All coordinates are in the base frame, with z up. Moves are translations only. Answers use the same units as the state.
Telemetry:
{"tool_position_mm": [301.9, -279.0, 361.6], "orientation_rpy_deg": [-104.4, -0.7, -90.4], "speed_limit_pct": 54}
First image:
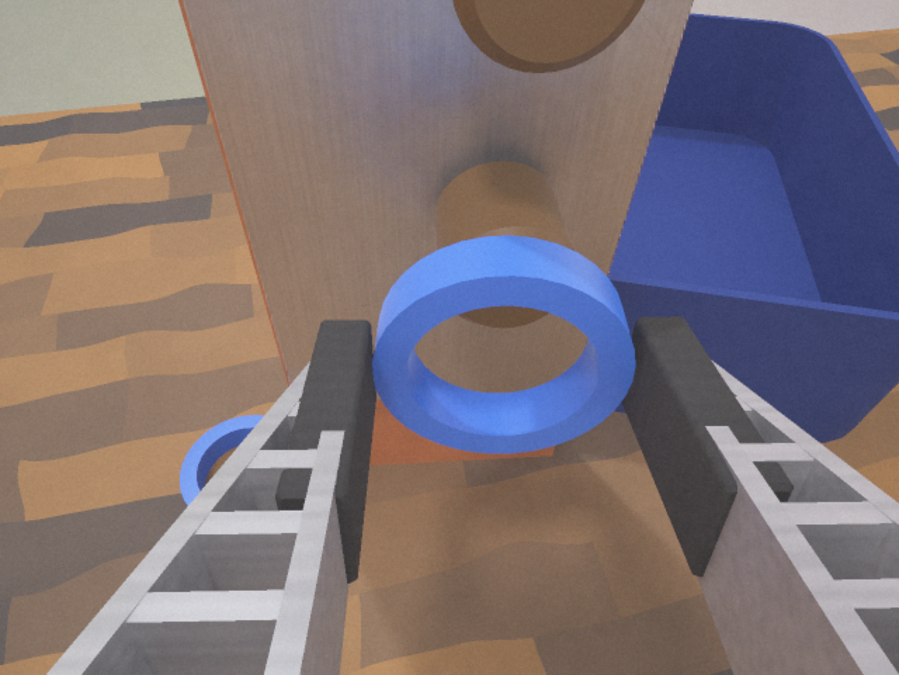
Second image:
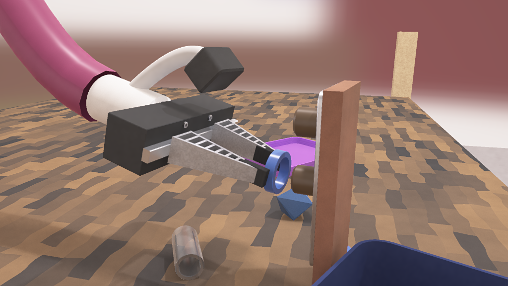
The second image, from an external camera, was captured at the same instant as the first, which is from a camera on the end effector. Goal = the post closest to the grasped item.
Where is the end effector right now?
[301.9, -279.0, 361.6]
